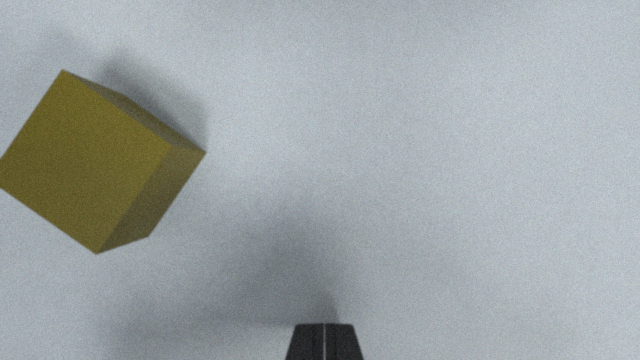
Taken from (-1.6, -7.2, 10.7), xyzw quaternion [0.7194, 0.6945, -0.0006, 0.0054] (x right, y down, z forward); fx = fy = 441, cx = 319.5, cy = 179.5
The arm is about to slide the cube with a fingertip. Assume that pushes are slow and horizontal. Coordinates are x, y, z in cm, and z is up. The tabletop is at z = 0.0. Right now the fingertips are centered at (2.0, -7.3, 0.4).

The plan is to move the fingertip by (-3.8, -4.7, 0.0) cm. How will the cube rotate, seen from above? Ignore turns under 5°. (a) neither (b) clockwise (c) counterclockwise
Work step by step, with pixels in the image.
The push goes from (324, 331) to (117, 174).
In the image, it goes mostly left.
The center of mass is at (111, 164). Projected to the push's height, it's at (128, 165).
The push's line passes below the center of mass.
Pushing left, below the center of mass, turns it clockwise.
Answer: b
